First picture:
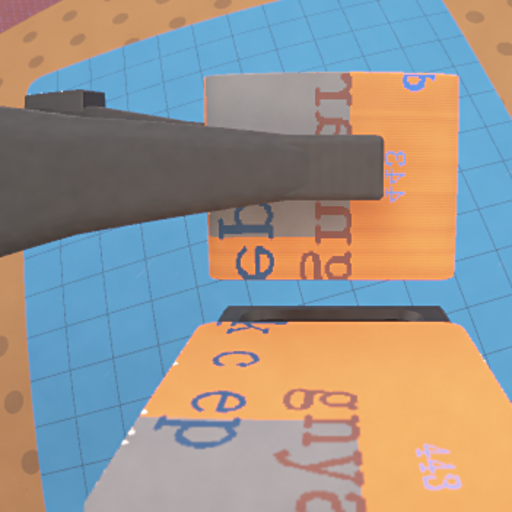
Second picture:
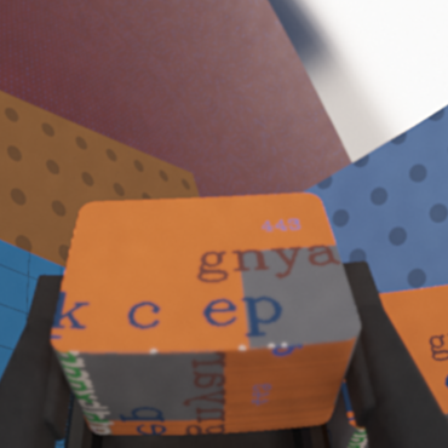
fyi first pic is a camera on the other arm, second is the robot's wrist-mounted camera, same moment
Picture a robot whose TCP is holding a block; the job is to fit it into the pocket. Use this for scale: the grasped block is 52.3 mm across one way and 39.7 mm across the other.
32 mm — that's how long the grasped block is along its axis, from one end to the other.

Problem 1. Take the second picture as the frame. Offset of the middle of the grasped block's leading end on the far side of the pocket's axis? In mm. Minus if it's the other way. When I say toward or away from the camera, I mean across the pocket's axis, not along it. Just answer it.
0.1
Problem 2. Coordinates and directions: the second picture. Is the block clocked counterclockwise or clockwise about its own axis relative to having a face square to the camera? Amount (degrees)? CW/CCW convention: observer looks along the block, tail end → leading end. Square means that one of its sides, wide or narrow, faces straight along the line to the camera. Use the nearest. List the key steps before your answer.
Across its leading end, its midline runs from (94, 359) to (318, 349)
Square to the camera, that would run from (94, 359) to (318, 349)
So it's rolled about 0°
Answer: 0°
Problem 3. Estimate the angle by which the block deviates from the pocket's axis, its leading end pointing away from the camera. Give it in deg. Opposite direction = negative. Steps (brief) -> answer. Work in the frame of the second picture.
If it were straight, the block would be seen about 34° from end-on
It's seen about 34° from end-on
Its tail end leans 34 - 34 = 0°
Answer: 0
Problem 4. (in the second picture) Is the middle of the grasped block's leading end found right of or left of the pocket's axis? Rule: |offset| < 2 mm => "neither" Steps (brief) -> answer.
Leading end at (206, 357), pocket at (194, 402)
Gap along the axis ≈ 21.9 mm
Pushed straight in, it lands at (208, 401)
Its miss has a component of 14.2 px right
Scale that way ≈ 3.82 px/mm
Offset = 14.2 / 3.82 = 3.7 mm
Answer: Right
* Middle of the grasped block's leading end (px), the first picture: (332, 248)
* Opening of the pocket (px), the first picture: (331, 347)
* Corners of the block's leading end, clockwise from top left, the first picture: (249, 229), (415, 228), (457, 280), (205, 280)
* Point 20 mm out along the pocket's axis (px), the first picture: (331, 254)
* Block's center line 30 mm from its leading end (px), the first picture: (331, 94)
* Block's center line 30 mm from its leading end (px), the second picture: (203, 270)
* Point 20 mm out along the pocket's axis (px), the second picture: (191, 363)
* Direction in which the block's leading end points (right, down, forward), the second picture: [0.03, 0.84, 0.54]
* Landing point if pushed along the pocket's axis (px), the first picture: (332, 354)
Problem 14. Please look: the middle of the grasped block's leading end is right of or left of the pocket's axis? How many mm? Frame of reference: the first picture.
Right, 0.1 mm
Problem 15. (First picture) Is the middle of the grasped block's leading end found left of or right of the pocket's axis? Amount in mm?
Right, 0.1 mm
